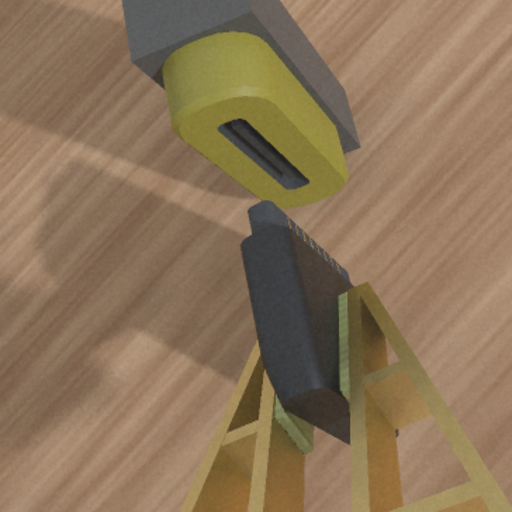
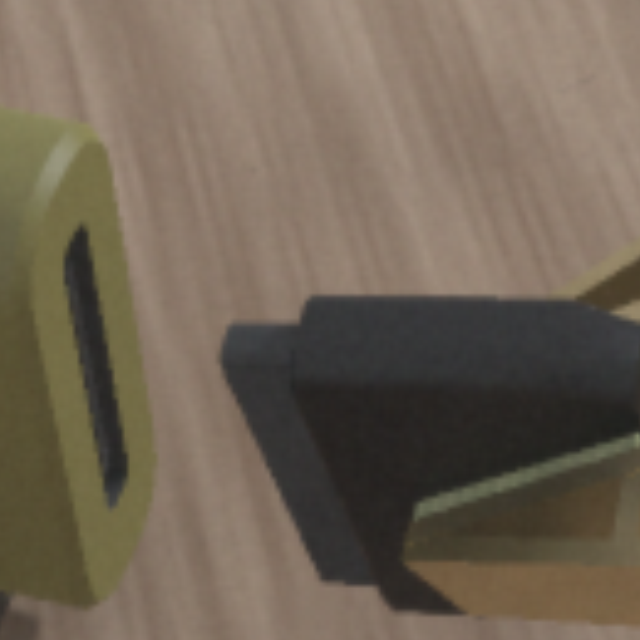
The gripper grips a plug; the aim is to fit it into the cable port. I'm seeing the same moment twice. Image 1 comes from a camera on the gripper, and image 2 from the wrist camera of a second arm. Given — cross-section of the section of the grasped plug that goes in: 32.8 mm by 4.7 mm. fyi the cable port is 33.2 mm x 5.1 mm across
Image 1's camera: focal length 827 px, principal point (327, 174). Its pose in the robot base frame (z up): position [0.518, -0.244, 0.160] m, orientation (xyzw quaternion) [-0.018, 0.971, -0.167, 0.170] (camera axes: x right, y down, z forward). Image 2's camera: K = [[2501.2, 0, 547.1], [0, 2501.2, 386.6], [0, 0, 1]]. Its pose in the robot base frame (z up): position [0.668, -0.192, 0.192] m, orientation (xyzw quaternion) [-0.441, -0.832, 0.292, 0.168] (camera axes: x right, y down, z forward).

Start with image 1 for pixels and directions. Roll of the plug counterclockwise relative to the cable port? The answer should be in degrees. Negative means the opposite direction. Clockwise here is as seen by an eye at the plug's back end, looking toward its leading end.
4
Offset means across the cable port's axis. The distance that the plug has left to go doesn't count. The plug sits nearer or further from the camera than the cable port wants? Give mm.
Further, 6.5 mm.
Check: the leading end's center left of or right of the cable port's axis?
right
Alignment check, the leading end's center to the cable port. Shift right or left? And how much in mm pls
left, 2.4 mm
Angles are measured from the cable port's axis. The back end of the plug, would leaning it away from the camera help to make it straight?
Yes
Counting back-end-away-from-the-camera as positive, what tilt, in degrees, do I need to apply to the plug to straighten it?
12 degrees
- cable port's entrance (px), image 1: (267, 157)
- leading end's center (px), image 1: (301, 243)
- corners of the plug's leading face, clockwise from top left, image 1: (243, 208), (268, 196), (350, 273), (329, 283)
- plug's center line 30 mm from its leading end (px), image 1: (339, 401)
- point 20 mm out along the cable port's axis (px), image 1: (291, 261)
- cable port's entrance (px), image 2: (97, 374)
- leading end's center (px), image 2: (279, 459)
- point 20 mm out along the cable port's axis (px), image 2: (330, 424)
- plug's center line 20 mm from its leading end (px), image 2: (510, 466)
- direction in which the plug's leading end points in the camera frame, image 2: [-0.97, -0.02, 0.25]
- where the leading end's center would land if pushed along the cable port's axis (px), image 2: (109, 422)
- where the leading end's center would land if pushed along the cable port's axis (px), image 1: (284, 170)
